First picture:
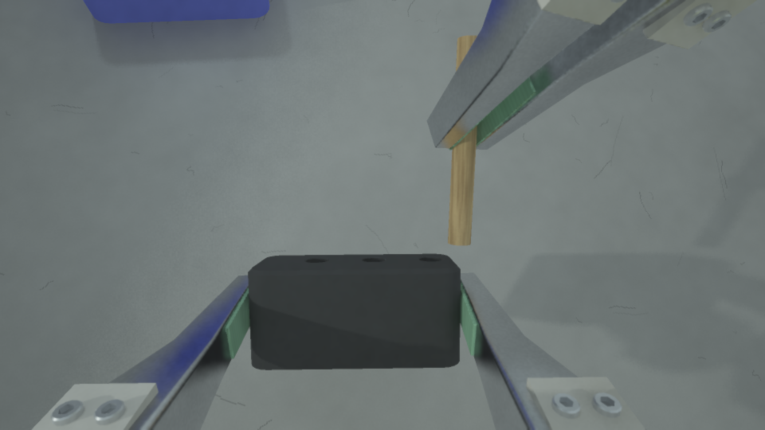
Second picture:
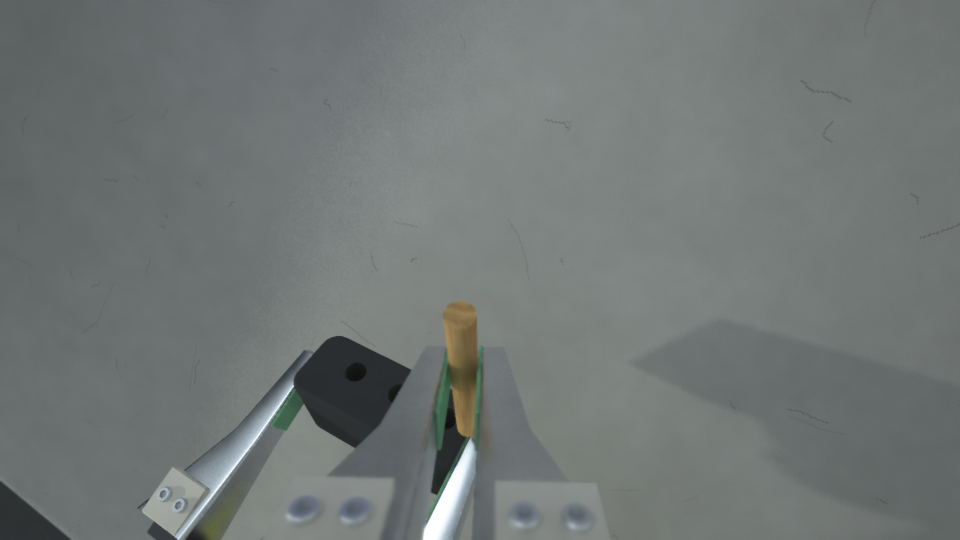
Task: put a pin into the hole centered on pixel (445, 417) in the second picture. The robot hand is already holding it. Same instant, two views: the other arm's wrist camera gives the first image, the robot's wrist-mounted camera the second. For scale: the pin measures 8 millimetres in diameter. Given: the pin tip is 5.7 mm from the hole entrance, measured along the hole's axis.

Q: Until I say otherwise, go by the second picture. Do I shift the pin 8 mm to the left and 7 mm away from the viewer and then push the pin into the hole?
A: No. Tilt the pin's rear end 4 deg away from the viewer, pivoting on its tip. Then make that move, and guide it straight in.
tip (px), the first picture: [459, 243]
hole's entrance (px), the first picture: [430, 259]
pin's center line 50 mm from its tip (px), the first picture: [466, 96]
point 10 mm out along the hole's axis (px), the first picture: [430, 231]
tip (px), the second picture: [468, 425]
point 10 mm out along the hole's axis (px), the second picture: [443, 404]
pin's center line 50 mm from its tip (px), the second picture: [462, 353]
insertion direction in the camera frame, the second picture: [0.01, 0.67, 0.74]
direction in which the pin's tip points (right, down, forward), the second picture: [0.01, 0.62, 0.78]
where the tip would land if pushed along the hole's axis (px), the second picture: [469, 432]
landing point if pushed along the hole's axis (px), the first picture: [459, 259]

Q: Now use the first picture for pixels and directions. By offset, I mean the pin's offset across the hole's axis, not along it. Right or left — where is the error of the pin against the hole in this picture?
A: Right

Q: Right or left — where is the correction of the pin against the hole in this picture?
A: Left
